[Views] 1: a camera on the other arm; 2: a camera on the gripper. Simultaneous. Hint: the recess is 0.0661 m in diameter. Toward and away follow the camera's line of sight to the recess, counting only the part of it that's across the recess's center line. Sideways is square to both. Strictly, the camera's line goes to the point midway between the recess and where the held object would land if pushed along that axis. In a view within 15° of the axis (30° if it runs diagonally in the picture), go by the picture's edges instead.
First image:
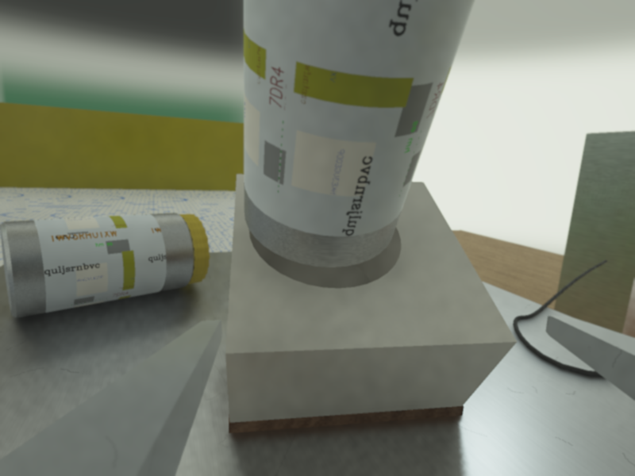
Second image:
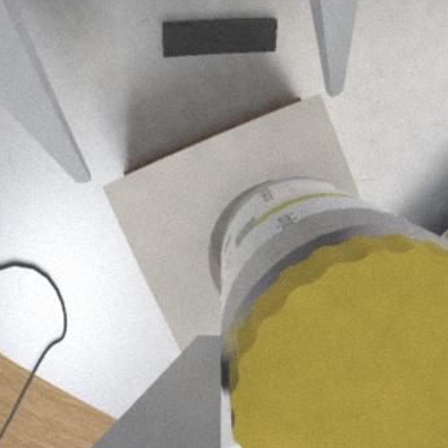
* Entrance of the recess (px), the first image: (326, 229)
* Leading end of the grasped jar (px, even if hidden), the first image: (319, 216)
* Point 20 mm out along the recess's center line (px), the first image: (333, 192)
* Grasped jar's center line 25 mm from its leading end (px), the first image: (328, 163)
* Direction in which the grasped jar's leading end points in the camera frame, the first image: [-0.13, 0.74, 0.66]
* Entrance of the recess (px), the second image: (285, 256)
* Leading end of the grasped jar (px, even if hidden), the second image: (295, 250)
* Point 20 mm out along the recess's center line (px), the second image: (291, 268)
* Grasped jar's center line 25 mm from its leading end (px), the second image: (305, 265)
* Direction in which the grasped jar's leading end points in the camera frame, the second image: [-0.07, -0.19, 0.98]
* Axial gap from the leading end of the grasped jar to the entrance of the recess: 9.8 mm
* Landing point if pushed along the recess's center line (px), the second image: (292, 244)
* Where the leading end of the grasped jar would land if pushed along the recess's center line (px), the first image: (316, 234)
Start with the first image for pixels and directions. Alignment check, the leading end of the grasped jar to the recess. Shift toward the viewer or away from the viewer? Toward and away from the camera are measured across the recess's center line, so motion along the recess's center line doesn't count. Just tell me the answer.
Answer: Away
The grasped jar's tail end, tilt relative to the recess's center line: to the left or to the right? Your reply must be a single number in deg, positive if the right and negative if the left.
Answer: 0
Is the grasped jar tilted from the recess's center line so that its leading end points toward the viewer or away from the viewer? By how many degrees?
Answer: 0°
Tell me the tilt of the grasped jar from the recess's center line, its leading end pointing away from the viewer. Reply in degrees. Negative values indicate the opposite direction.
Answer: 0
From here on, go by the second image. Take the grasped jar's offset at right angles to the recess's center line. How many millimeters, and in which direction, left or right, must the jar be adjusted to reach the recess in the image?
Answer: 5.0 mm, left
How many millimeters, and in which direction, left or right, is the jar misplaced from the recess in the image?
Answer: 5.0 mm, right
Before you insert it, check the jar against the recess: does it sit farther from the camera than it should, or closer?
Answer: Closer
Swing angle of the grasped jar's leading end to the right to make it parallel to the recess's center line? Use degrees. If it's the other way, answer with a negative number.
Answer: 0
